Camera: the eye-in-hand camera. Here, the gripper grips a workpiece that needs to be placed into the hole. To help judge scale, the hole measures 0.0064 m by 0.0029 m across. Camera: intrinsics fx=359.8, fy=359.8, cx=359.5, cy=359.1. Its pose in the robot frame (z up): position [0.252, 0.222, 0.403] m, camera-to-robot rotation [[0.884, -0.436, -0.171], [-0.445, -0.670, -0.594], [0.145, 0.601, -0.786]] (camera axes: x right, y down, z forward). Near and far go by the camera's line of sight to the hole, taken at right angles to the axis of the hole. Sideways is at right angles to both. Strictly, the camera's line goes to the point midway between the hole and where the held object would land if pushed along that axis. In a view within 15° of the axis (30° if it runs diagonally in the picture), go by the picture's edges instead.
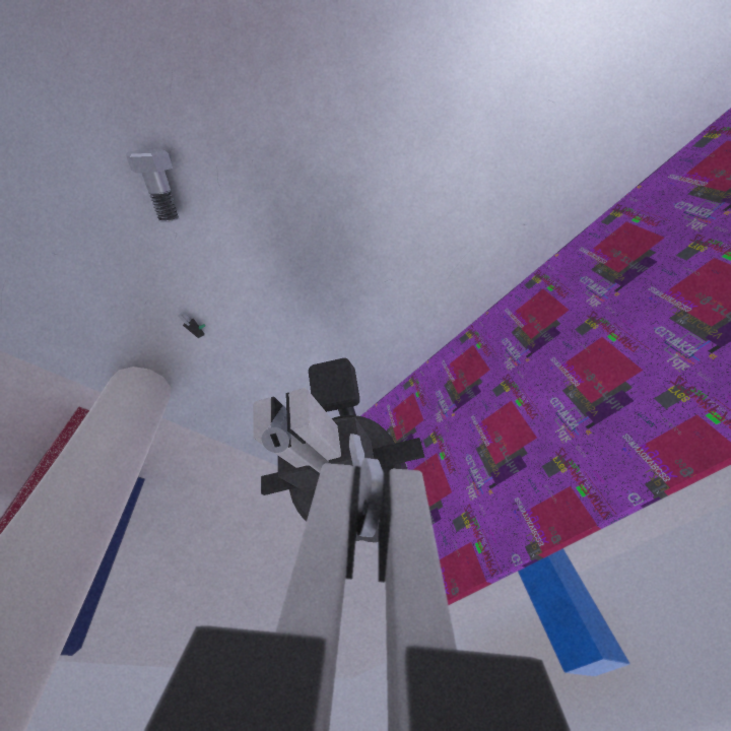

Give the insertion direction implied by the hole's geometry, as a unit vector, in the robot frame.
[0.00, -0.42, -0.91]
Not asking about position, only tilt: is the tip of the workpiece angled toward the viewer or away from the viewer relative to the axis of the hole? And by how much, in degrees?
6° away
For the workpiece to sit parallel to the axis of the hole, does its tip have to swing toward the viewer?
Yes
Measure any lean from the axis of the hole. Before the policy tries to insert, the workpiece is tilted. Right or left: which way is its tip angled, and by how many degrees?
Left, 8 degrees
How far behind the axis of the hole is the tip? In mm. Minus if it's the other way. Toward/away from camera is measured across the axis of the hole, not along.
-19
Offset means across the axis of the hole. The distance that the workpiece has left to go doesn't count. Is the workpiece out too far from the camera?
No
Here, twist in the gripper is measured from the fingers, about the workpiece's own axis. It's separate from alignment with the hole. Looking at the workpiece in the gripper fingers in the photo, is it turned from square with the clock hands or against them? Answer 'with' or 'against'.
with
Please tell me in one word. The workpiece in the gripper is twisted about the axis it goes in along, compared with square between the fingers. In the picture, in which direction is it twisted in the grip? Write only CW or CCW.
CW
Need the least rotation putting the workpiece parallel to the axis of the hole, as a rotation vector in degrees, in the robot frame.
[-2, -9, 4]
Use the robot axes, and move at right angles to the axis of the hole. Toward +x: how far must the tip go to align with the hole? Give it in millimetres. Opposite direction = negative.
-34
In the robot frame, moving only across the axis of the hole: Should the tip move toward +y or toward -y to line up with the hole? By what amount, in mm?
8 mm +y
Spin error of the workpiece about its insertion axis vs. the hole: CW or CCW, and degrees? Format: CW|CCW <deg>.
CW 30
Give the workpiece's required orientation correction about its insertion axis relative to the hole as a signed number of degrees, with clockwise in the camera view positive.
-30°
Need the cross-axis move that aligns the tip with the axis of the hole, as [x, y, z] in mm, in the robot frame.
[-34.0, 8.4, -3.8]
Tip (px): [353, 436]
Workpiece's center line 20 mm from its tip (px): [359, 461]
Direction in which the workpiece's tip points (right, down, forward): [-0.12, -0.22, 0.97]
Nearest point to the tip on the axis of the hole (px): [269, 451]
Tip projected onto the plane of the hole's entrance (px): [354, 425]
